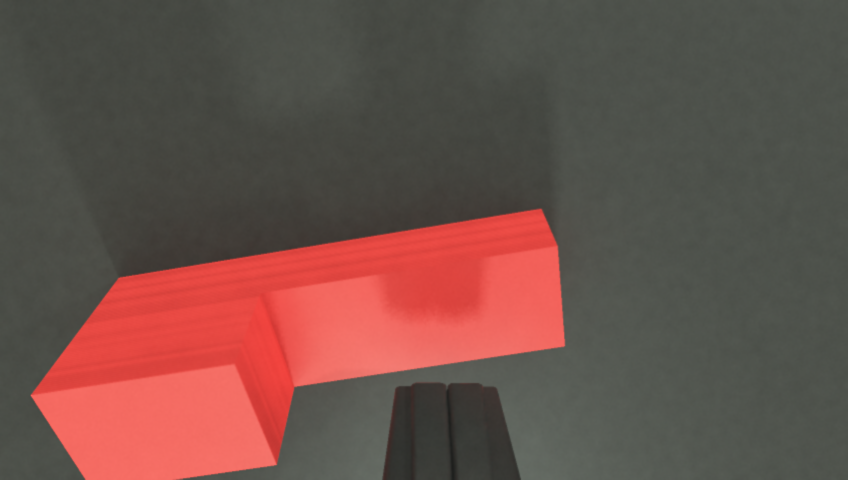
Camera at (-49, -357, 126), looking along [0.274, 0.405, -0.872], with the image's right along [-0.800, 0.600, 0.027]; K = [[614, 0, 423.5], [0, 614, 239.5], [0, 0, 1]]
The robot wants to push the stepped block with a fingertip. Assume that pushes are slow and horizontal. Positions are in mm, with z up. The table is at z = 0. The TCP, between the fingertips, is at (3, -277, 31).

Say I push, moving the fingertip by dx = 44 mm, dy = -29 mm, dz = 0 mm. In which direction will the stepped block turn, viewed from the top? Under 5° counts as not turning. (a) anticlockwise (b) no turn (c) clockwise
c

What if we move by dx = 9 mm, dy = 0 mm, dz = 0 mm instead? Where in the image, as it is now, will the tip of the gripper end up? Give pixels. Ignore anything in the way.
(410, 431)
